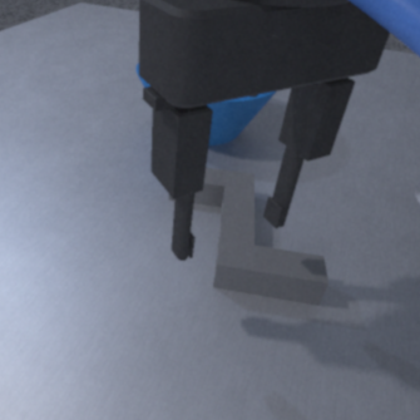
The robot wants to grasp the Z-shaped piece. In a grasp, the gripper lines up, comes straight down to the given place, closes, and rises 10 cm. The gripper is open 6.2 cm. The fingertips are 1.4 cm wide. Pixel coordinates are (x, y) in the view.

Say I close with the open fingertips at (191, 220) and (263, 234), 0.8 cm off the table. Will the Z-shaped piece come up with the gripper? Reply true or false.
true
